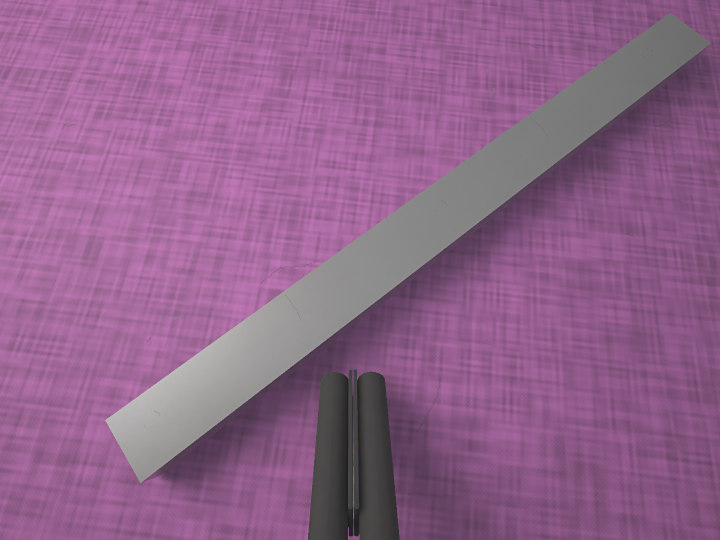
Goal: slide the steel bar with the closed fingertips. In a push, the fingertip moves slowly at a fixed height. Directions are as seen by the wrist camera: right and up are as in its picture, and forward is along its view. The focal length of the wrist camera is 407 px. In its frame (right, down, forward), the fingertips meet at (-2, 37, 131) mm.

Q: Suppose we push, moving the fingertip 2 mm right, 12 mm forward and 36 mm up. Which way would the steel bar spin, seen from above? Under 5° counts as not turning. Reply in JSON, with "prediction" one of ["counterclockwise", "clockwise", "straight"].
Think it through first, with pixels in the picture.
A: The push goes from (352, 383) to (358, 273).
In the picture, it goes mostly up.
The center of mass is at (455, 207).
The push's line passes left of the center of mass.
Pushing up, left of the center of mass, turns it clockwise.
Answer: {"prediction": "clockwise"}

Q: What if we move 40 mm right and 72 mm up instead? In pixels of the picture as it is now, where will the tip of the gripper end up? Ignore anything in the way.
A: (476, 159)

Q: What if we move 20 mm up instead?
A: (352, 322)

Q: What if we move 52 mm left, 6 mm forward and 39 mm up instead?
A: (197, 264)
